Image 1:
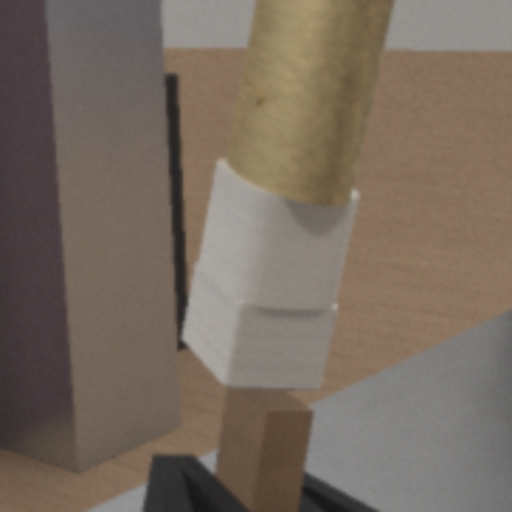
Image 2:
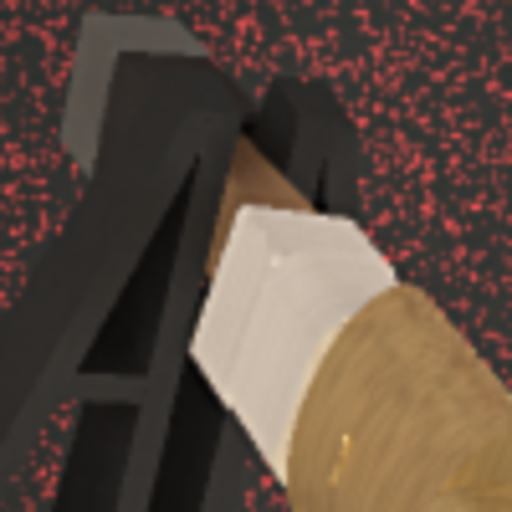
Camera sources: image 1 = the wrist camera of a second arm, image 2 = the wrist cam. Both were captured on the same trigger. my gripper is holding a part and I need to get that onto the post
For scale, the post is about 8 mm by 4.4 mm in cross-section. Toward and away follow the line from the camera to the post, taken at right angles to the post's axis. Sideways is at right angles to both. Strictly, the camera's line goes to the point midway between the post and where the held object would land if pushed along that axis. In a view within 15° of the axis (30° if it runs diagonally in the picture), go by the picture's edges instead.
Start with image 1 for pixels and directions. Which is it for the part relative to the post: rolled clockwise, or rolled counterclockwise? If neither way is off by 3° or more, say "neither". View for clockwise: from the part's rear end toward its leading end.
Clockwise
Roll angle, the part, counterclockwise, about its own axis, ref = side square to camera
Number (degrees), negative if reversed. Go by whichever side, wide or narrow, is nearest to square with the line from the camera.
23
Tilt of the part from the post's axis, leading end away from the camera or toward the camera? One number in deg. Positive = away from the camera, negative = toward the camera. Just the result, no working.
3
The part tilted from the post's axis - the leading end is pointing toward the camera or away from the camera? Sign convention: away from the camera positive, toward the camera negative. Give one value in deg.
3
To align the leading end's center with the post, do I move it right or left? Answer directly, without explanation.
Right
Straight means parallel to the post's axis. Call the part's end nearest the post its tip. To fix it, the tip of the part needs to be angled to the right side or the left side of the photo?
It needs to be angled to the right side.
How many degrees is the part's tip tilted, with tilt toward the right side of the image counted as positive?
-2°
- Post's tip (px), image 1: (269, 395)
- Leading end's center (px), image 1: (247, 364)
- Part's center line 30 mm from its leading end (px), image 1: (312, 44)
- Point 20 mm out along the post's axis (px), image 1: (302, 187)
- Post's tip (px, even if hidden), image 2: (288, 275)
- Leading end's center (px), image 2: (270, 286)
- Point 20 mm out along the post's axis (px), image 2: (390, 390)
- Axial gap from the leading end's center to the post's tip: 3.0 mm
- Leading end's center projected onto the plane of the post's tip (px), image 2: (256, 270)
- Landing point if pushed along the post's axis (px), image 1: (242, 395)
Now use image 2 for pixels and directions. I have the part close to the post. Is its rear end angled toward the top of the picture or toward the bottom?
Bottom
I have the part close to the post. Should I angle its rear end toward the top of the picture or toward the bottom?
Top
